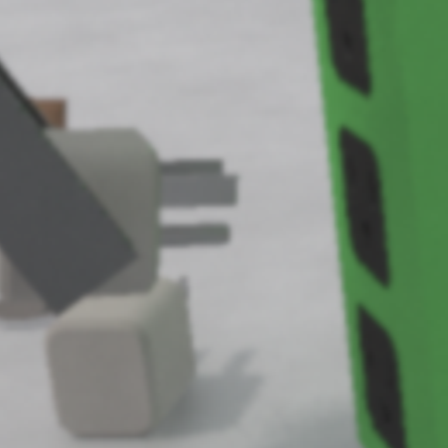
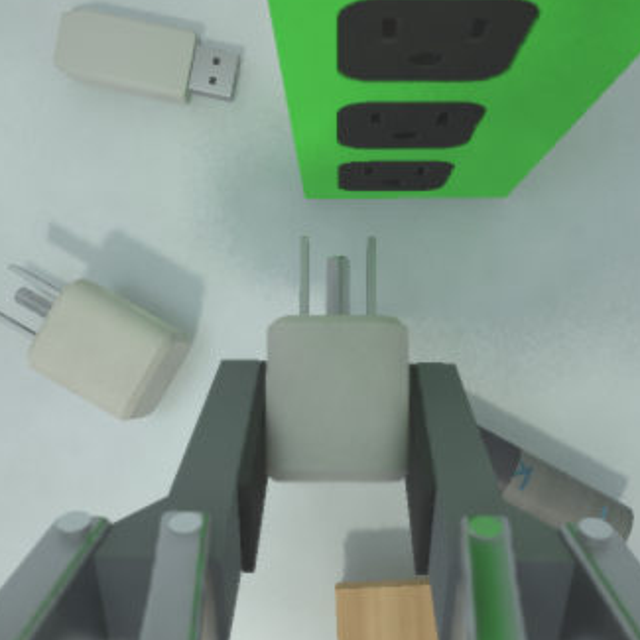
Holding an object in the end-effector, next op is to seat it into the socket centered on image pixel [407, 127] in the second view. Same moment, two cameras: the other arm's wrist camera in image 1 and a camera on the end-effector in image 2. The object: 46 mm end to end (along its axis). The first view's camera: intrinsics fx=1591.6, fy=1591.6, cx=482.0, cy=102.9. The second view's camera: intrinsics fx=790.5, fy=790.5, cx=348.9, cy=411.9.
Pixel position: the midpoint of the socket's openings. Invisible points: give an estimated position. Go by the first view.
(363, 205)
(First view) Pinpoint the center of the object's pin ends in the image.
(229, 205)
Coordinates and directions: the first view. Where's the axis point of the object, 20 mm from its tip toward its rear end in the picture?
(130, 210)
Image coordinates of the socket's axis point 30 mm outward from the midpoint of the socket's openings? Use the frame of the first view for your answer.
(217, 234)
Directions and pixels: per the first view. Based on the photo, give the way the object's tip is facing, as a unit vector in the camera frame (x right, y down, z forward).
[0.93, -0.02, 0.38]
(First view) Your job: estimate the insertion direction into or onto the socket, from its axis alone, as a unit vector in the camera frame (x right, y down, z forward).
[0.92, -0.17, 0.35]
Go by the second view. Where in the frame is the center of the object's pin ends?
(338, 249)
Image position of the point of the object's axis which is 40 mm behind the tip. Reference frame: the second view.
(337, 451)
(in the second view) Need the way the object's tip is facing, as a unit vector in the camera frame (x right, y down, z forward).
[0.00, -0.99, 0.10]
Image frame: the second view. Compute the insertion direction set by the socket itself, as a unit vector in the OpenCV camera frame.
[-0.01, -1.00, -0.05]
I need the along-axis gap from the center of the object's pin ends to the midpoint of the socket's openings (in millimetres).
24 mm
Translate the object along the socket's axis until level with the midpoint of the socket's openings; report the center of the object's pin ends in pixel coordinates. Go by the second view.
(336, 126)
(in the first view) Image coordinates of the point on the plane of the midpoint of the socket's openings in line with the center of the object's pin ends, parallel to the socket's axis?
(342, 183)
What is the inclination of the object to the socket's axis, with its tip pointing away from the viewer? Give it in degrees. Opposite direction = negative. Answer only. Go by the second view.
+9
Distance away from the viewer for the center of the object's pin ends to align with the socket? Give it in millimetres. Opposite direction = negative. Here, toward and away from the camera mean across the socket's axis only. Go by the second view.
+1
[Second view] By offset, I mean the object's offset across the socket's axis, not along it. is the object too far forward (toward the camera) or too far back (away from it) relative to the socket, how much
too far forward, 1 mm
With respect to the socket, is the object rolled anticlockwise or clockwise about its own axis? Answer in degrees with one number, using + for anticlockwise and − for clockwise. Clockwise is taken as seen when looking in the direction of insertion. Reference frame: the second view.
0
